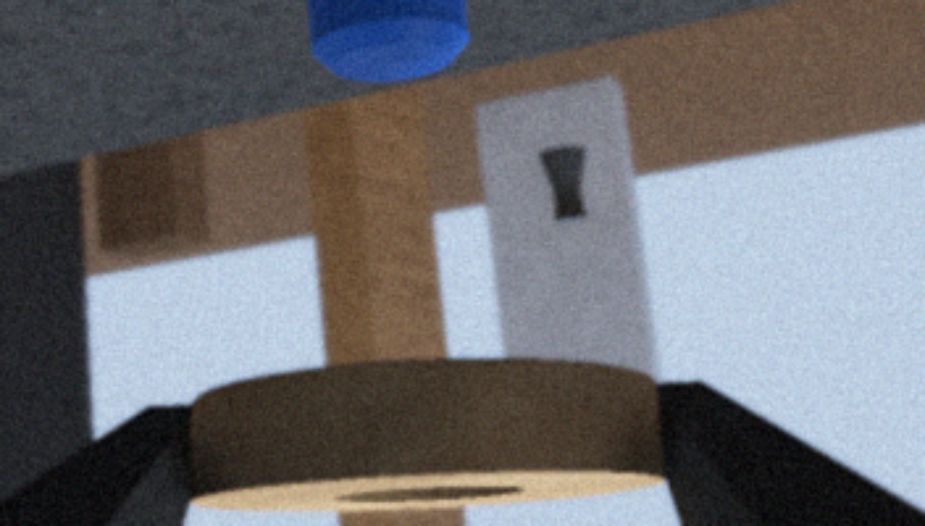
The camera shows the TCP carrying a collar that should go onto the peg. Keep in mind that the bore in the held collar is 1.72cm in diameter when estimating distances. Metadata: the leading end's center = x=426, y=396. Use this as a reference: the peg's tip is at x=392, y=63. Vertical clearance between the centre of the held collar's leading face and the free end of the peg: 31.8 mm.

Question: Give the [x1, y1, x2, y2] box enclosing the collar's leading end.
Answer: [192, 356, 656, 425]

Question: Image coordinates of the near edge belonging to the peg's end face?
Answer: x=390, y=44

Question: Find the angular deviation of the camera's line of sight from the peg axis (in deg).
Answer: 72 degrees

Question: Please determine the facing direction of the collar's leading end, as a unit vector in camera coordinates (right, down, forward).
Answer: [-0.05, -0.96, 0.29]

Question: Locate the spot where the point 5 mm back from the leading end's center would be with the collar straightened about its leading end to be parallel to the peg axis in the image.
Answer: x=431, y=452

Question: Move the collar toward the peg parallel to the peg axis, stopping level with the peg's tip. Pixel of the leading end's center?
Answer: x=392, y=62

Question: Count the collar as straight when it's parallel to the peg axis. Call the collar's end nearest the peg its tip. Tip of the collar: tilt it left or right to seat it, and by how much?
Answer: Left by 4°

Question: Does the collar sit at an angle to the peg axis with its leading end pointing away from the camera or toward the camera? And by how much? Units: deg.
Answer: away, 5 degrees

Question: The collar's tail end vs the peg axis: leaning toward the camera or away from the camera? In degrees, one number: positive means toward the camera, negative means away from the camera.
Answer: 5
